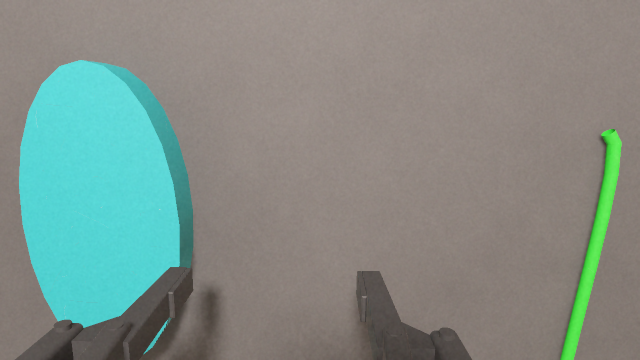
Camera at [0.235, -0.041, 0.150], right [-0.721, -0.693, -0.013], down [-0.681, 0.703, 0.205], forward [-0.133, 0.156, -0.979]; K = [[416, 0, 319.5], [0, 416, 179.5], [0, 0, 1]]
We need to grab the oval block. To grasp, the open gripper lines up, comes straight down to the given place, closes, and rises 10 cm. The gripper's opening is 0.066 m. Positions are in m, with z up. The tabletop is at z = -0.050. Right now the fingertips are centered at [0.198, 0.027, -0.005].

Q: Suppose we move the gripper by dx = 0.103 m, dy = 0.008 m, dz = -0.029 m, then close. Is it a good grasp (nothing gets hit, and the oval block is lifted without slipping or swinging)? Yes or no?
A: Yes

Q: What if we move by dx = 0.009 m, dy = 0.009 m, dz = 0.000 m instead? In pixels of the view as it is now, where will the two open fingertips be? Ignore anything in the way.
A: [161, 279] and [324, 282]

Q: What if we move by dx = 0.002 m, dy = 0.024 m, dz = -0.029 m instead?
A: [177, 283] and [314, 285]

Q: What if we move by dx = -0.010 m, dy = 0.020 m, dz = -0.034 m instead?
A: [203, 289] and [336, 291]
